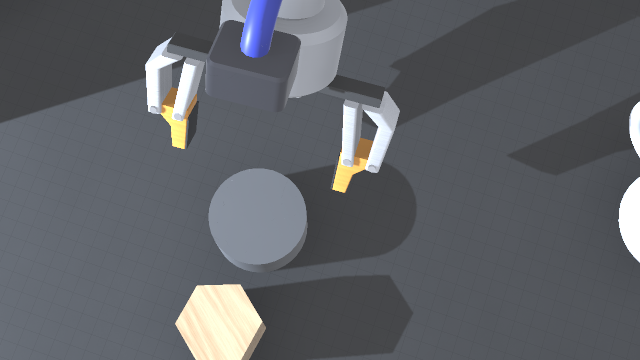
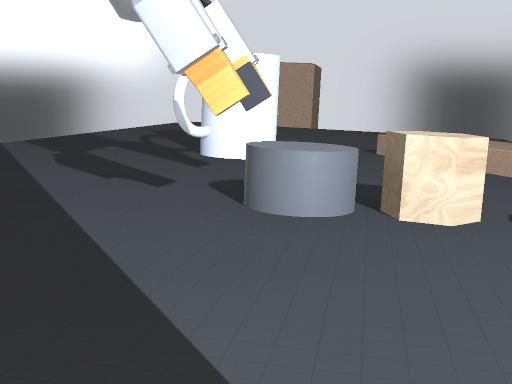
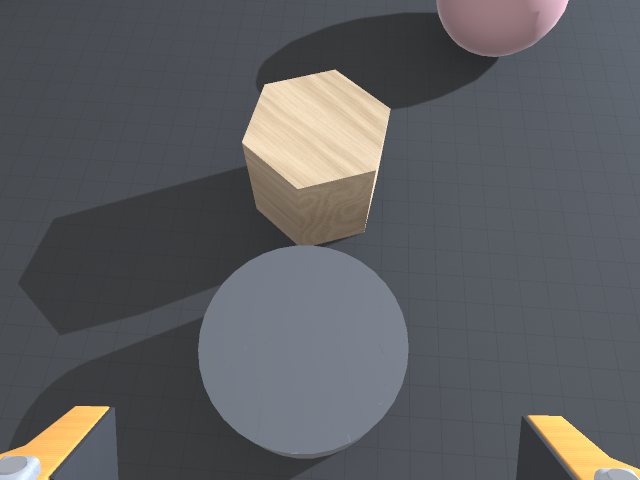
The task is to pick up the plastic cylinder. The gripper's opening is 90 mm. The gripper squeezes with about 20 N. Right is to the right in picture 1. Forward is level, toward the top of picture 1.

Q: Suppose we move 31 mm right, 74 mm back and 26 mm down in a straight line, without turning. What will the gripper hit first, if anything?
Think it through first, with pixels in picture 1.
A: Path of the gripper's tip: (262, 159) to (313, 286)
Height above the table: 55 mm to 29 mm
After 53 mm, a finger hits the plastic cylinder at (226, 210).
Answer: The plastic cylinder
